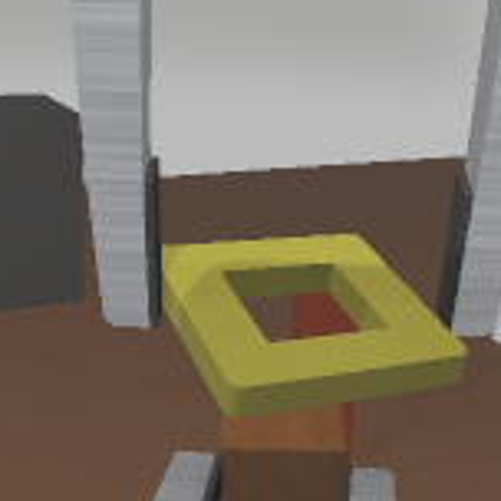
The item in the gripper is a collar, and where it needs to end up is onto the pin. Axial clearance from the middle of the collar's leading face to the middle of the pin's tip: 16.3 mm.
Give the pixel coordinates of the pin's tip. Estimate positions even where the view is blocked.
(283, 412)
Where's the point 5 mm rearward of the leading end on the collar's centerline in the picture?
(302, 302)
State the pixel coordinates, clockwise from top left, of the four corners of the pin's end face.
(226, 376), (338, 379), (346, 451), (221, 448)
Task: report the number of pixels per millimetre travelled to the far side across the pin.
3.6
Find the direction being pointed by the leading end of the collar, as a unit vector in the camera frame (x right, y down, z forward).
[-0.21, 0.89, 0.40]
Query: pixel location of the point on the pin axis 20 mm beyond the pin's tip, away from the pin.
(287, 311)
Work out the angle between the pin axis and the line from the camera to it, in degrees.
53
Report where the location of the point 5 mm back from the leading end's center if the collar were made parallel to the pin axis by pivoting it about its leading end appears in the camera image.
(299, 302)
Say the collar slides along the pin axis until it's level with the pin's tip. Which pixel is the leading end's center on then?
(294, 410)
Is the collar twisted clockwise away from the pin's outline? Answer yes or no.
No
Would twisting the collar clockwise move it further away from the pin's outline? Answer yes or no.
No
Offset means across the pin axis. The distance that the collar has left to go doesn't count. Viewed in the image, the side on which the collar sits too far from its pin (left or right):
Right
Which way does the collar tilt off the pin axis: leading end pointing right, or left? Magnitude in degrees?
6° left
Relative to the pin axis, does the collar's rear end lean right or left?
right
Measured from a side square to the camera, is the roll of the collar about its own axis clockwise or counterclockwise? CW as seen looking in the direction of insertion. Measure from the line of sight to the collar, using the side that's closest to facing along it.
counterclockwise
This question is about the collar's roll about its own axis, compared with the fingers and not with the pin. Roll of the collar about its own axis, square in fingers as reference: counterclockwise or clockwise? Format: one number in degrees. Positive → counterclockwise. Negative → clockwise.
23
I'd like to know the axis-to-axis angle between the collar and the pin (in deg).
6
